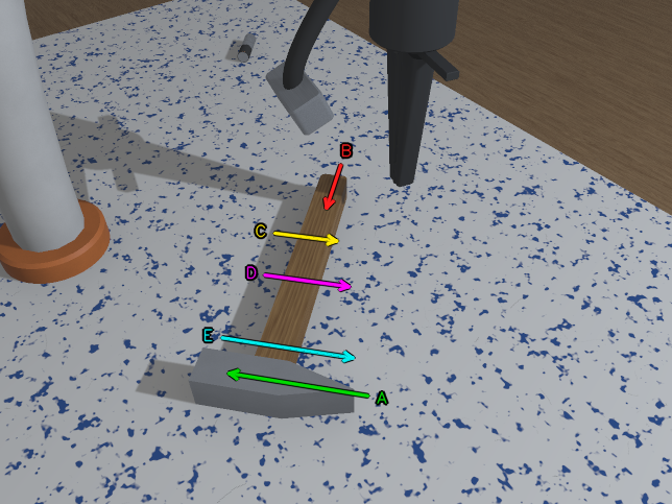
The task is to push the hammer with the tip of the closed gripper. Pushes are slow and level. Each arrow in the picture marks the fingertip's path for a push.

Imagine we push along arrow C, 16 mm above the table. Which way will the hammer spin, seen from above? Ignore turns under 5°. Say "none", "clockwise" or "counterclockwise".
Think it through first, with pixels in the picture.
The push goes from (274, 233) to (336, 241).
In the picture, it goes mostly right.
The center of mass is at (266, 369).
The push's line passes above the center of mass.
Pushing right, above the center of mass, turns it clockwise.
Answer: clockwise
